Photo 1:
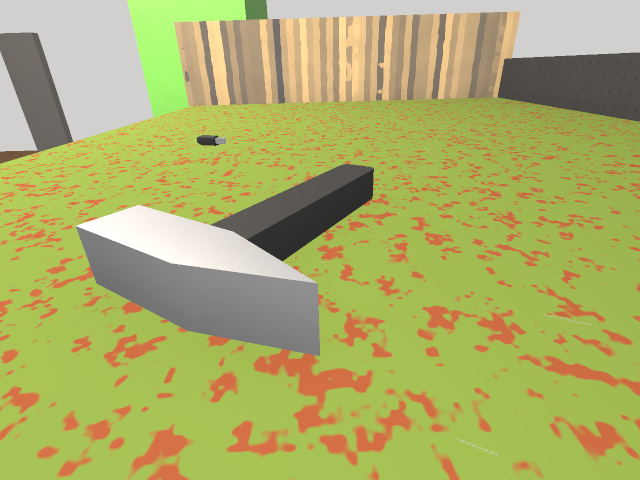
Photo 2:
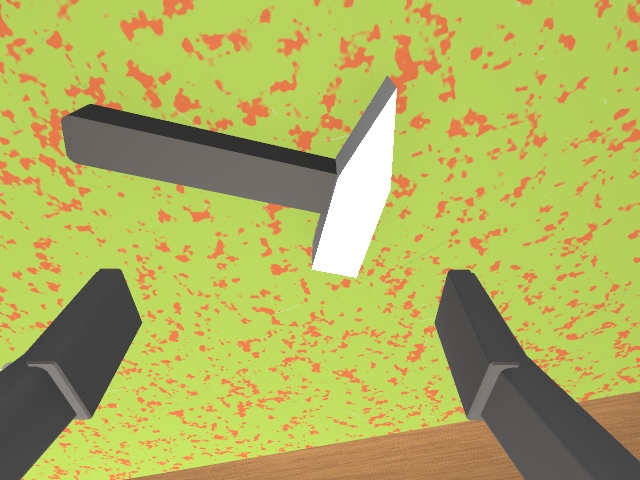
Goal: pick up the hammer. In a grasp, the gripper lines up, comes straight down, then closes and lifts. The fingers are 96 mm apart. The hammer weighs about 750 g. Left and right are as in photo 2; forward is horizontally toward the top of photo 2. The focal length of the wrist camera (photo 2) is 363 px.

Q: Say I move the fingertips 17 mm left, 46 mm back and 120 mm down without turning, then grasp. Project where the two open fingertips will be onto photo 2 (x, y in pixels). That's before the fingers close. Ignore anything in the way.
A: (204, 220) and (350, 221)

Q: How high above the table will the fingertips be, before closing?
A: 13 mm

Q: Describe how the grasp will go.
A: A finger hits the hammer on the way in.

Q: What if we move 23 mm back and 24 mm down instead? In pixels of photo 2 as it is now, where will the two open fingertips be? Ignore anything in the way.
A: (175, 297) and (412, 297)

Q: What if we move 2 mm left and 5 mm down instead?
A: (134, 285) and (430, 286)

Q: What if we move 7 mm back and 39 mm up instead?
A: (70, 435) and (480, 436)
